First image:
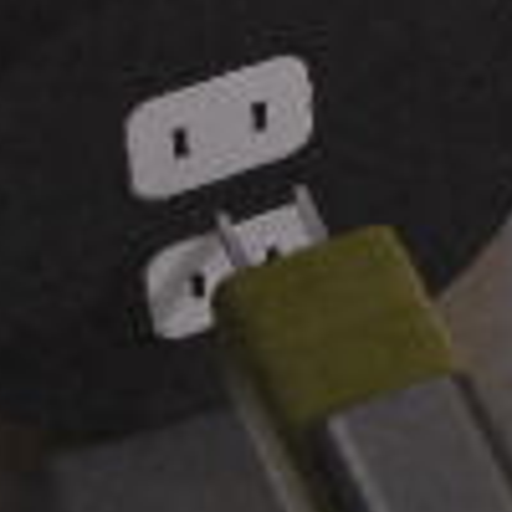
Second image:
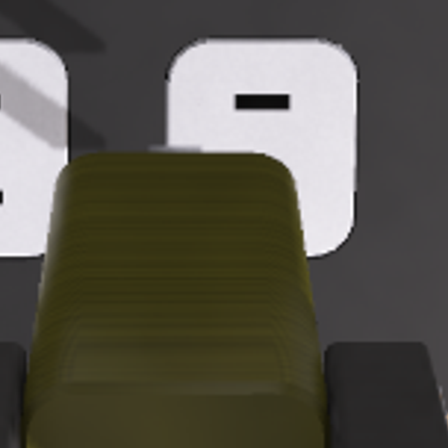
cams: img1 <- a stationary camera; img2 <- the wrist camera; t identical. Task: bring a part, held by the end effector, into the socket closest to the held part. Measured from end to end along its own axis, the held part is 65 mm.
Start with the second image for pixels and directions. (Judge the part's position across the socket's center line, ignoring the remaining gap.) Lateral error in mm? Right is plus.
-11 mm
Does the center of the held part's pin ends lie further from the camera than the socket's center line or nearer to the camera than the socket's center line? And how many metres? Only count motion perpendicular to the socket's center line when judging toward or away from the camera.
further, 0.002 m
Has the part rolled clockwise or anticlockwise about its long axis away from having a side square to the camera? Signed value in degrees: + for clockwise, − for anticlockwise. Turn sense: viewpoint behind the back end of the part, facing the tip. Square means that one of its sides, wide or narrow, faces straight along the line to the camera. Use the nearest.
0
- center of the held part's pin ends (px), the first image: [260, 211]
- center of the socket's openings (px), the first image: [220, 129]
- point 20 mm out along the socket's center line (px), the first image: [268, 226]
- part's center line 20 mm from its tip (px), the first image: [308, 308]
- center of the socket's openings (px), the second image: [261, 150]
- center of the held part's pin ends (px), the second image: [175, 199]
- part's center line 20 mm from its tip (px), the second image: [175, 281]
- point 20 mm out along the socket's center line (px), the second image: [269, 224]
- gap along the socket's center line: 0.009 m
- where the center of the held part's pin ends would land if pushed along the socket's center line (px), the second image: [175, 167]
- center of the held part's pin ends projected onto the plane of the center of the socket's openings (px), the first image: [239, 169]
